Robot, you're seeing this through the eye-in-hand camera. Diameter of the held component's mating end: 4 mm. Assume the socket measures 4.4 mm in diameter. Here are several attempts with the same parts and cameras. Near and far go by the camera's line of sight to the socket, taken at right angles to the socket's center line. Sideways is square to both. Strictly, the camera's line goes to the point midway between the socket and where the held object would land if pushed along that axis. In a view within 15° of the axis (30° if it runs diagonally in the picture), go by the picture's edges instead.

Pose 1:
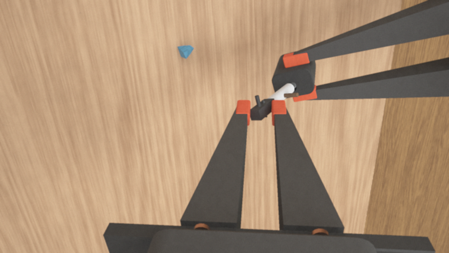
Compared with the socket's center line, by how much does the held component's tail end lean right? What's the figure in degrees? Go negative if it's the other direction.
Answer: -20.9

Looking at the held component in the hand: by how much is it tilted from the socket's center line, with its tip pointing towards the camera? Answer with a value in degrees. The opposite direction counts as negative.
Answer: 2.6
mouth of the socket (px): x=293, y=88
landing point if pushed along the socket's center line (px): x=293, y=83

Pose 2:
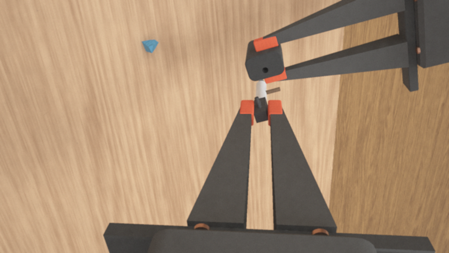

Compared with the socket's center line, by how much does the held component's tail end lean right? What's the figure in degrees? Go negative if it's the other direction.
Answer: 0.4

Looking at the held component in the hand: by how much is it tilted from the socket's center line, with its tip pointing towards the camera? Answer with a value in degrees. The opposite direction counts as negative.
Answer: -0.5
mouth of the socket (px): x=265, y=70
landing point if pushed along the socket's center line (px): x=261, y=72

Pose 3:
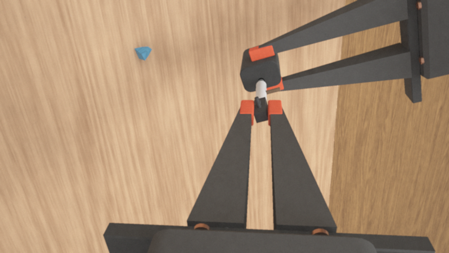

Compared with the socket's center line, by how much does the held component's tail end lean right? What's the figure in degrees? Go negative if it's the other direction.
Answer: 0.0

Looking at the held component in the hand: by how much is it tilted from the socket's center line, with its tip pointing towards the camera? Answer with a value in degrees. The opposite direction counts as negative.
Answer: 0.0
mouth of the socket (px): x=261, y=80
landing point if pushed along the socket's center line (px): x=261, y=80

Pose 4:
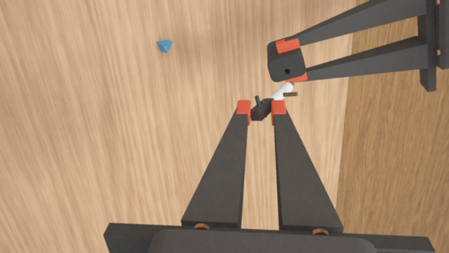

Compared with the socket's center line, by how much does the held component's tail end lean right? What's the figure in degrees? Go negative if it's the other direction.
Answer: -28.0
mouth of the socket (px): x=287, y=71
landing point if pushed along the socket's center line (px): x=288, y=67

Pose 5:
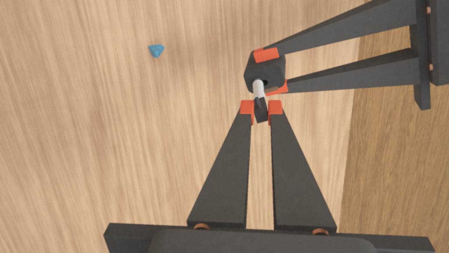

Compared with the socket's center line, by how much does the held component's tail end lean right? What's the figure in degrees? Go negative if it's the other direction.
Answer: 7.8
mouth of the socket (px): x=264, y=82
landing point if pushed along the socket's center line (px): x=257, y=79

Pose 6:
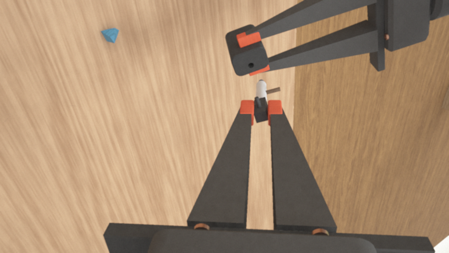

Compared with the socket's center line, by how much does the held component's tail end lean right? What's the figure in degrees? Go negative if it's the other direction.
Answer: -8.1

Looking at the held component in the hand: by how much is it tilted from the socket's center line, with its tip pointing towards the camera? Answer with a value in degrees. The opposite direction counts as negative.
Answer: -12.2
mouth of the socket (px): x=251, y=65
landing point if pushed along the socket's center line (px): x=254, y=63

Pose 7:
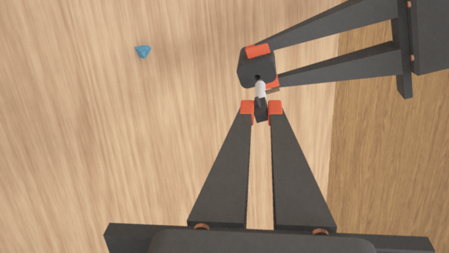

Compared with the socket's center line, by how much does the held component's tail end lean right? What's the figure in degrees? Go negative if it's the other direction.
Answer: 1.0

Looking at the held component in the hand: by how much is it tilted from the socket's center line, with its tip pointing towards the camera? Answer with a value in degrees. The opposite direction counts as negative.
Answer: -0.1
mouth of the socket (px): x=257, y=77
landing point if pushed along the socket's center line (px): x=260, y=76
